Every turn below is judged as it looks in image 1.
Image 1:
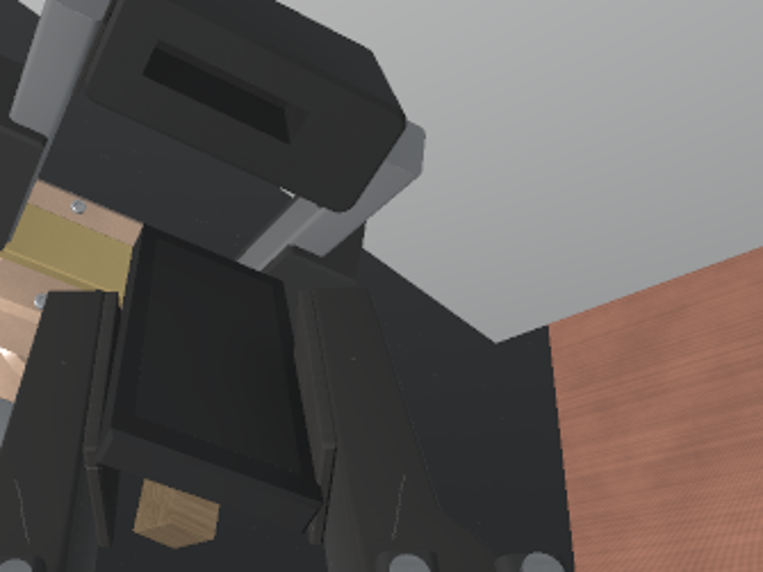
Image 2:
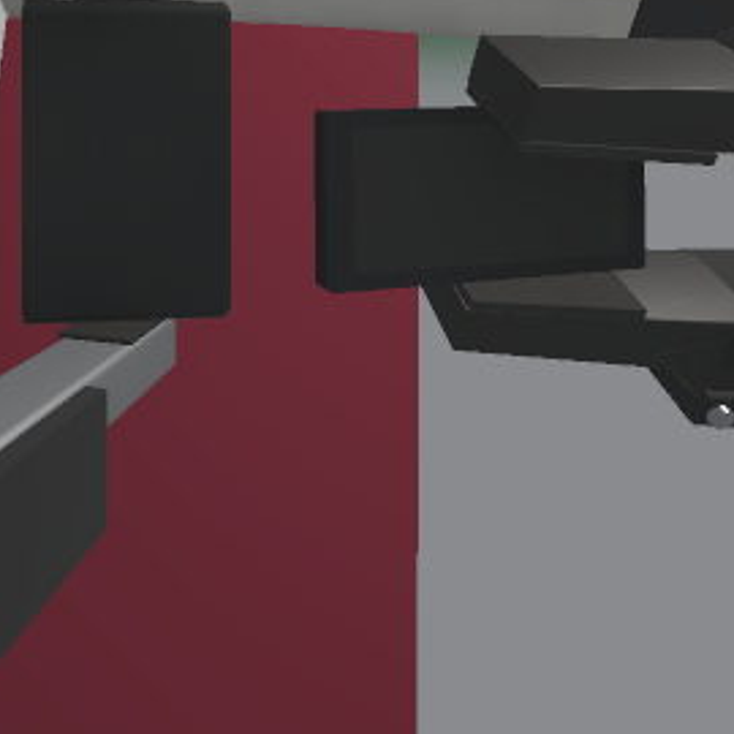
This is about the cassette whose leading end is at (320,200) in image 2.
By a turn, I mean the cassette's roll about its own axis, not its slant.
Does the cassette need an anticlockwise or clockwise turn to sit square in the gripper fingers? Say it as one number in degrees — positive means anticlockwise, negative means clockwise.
25
